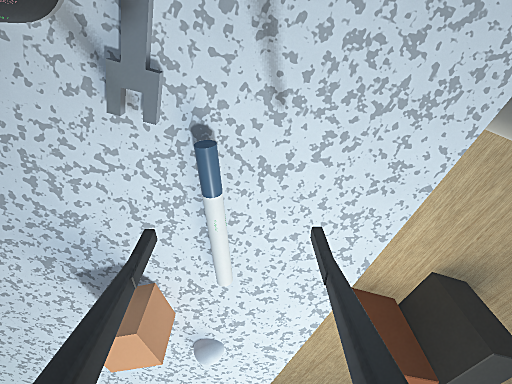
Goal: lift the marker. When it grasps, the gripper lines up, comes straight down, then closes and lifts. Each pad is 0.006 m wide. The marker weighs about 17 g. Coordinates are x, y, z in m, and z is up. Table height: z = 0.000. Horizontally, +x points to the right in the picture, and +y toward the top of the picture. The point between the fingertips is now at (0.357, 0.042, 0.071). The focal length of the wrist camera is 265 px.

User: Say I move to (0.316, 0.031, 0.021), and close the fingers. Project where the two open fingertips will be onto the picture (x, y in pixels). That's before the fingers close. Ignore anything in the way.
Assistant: (123, 201) and (239, 199)

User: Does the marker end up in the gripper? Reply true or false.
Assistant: false

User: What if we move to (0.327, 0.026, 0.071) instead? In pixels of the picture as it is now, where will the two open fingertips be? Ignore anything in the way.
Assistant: (110, 255) and (257, 253)

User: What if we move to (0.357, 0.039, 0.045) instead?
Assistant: (169, 209) and (302, 208)
